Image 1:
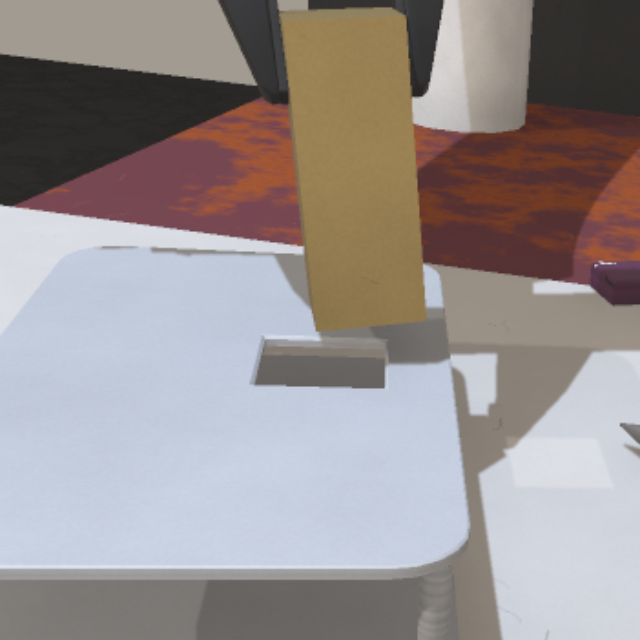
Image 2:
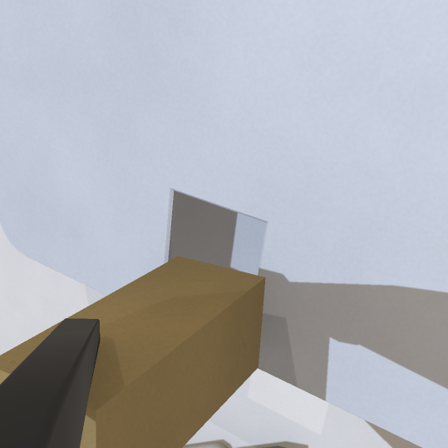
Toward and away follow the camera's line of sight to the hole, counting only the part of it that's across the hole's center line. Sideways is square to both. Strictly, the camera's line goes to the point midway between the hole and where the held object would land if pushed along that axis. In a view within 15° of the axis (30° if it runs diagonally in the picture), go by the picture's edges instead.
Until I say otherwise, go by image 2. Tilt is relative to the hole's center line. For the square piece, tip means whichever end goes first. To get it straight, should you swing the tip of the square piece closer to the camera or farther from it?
closer

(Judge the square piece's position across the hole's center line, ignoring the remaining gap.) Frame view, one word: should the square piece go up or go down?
up

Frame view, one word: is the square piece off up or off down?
down

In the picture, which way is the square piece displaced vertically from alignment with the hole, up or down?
Down

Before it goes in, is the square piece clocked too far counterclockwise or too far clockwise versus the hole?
counterclockwise

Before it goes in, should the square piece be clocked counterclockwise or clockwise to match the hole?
clockwise

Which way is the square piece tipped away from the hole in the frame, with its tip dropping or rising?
dropping

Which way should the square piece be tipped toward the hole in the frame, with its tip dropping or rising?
rising

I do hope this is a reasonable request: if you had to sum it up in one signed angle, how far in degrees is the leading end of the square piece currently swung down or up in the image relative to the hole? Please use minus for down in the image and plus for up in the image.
-2°
